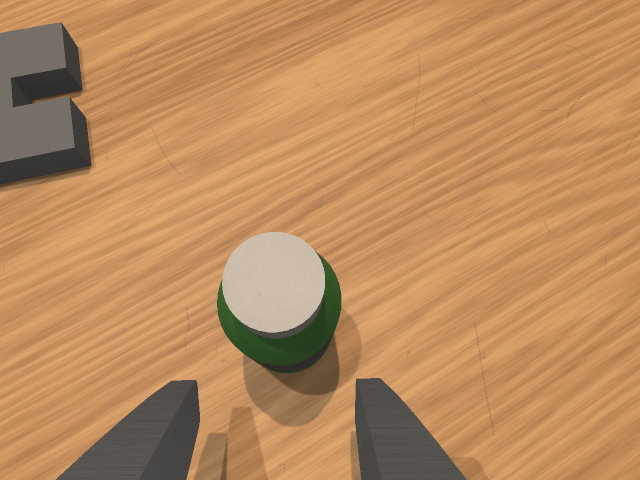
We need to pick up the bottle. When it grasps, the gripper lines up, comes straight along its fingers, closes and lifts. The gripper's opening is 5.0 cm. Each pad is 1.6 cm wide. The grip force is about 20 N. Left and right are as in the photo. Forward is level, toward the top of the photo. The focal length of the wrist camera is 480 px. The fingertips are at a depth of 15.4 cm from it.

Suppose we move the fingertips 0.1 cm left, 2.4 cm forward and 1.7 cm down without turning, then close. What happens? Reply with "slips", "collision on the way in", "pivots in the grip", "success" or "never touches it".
success

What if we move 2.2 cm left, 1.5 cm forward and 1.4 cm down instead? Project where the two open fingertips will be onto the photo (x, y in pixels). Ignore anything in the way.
(147, 354) and (289, 353)
